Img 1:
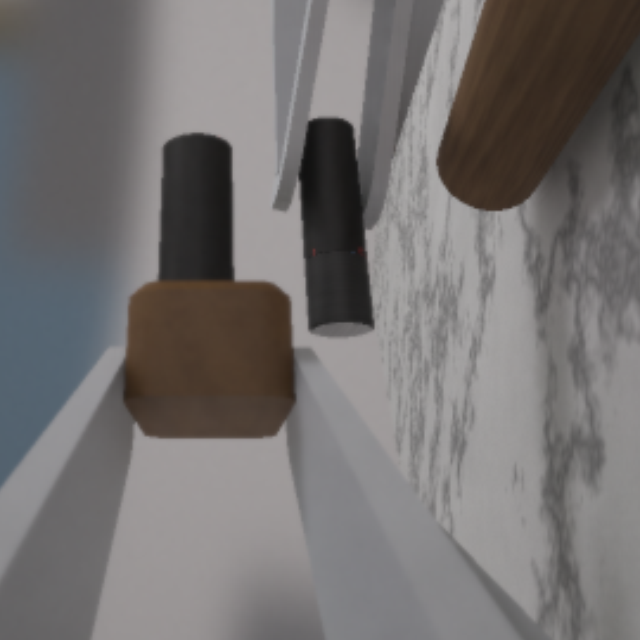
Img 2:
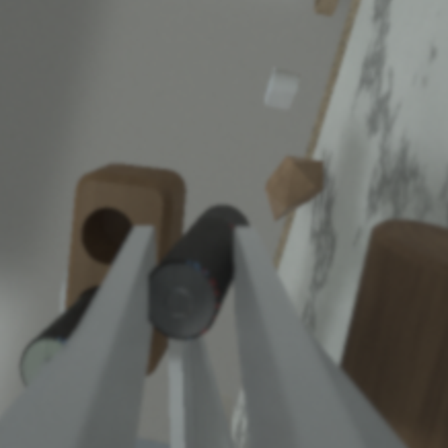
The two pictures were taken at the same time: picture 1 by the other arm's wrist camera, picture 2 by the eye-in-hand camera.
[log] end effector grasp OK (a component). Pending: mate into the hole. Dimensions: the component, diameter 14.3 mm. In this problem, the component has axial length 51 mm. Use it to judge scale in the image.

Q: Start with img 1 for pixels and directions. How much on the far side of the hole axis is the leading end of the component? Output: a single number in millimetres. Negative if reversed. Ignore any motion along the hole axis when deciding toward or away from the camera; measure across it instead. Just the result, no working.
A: +8.1
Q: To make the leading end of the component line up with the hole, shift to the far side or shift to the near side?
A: near side
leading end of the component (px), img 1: (341, 330)
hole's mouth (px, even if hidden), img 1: (197, 331)
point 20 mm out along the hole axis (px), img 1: (198, 241)
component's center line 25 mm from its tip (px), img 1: (332, 223)
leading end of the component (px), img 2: (223, 232)
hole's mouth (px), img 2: (107, 235)
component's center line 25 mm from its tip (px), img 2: (205, 260)
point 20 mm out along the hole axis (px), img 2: (79, 257)
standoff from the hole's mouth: 1.7 mm
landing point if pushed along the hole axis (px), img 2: (224, 230)
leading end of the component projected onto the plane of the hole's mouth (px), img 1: (342, 338)
